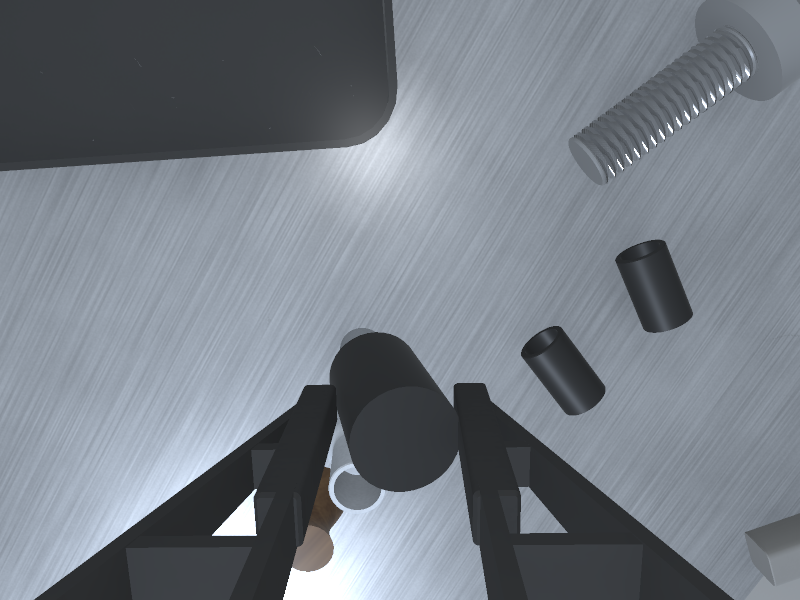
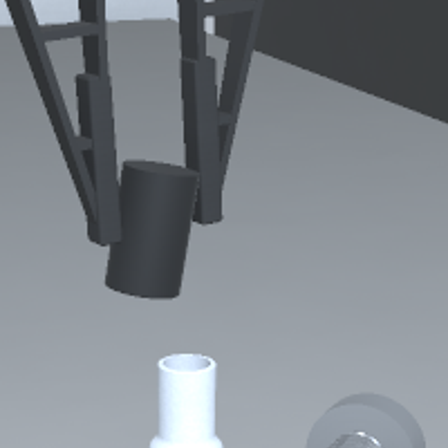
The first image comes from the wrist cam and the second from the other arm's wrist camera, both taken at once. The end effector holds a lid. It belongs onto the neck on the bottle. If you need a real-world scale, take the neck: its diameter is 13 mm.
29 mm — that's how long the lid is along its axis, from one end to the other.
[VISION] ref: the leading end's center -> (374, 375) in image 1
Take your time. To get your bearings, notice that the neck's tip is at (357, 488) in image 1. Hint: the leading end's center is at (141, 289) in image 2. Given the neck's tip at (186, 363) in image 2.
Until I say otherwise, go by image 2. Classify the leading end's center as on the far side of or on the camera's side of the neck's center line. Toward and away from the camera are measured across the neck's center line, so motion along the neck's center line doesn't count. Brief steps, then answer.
Image 2: leading end at (141, 289), neck at (186, 363)
Image 1: leading end at (374, 375), neck at (357, 488)
Let g be the gap along the axis, d the offset away from image 2's camera, and s the offset to the right in image 2
s ≈ -10.4 mm
In image 2 it looks 17.5 mm out along the axis: 0.95 g + 0.32 d + 0.01 s = 17.5
In image 1 it looks -21.9 mm out along the axis: 0.5 g - 0.79 d + 0.37 s = -21.9
Solving: g = 8.9 mm, d = 28.5 mm
Final answer: Far side
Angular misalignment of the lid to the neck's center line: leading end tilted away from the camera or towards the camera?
Towards
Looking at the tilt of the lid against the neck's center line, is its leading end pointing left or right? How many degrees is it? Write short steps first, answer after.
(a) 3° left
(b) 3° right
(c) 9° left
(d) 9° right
Leading end at (141, 289)
20 mm back along its center line: (155, 206)
If it were straight, that would be at (141, 206)
The difference has a component of 13.4 px right
At about 4.28 px/mm, that's 13.4 / 4.28 = 3.1 mm
Its tail end leans asin(3.1 / 20) = 9° that way, so its leading end points left
Final answer: c
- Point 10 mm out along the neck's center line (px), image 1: (356, 513)
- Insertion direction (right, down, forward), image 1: [-0.05, -0.23, 0.97]
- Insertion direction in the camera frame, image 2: [0.02, 0.92, 0.39]
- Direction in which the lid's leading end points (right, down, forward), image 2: [-0.14, 0.93, 0.34]
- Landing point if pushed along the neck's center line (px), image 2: (142, 325)
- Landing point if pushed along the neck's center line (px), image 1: (374, 360)
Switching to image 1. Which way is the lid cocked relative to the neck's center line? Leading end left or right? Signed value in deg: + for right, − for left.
-10
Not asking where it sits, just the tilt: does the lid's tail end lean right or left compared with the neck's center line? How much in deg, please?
Right, 10°
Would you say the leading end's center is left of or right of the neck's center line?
Right
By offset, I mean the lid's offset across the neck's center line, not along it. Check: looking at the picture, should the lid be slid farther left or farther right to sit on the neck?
Farther left
